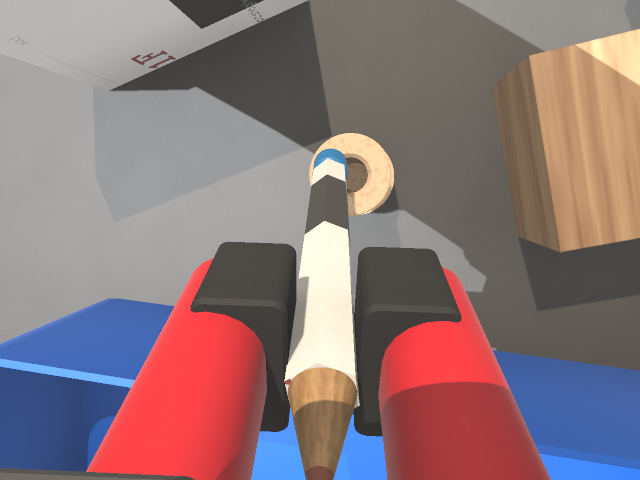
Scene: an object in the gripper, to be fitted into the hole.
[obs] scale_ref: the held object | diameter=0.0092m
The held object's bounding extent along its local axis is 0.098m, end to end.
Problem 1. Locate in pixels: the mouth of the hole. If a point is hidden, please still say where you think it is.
[349, 175]
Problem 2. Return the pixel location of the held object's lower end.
[330, 163]
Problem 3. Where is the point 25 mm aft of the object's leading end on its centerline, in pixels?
[329, 197]
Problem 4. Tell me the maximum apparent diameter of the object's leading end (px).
26
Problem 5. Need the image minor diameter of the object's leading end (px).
25
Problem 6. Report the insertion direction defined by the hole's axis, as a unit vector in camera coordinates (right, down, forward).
[0.13, -0.12, 0.98]
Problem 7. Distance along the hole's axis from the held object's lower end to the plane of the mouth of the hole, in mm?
Hard to tell from nearly end-on: roughly 0 to 10 mm. A side view would help.
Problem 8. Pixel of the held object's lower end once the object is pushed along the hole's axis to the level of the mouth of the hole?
[331, 164]
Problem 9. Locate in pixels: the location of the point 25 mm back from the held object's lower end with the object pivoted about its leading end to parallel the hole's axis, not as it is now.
[319, 158]
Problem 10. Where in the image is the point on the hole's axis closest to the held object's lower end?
[349, 174]
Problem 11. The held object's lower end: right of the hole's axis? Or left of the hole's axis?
Left
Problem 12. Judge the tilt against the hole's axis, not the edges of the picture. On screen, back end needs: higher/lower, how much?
Higher, 20°
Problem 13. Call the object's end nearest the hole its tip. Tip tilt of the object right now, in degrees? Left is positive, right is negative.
+5°
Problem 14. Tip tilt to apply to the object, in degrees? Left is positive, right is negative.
-5°
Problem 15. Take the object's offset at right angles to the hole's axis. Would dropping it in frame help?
Yes
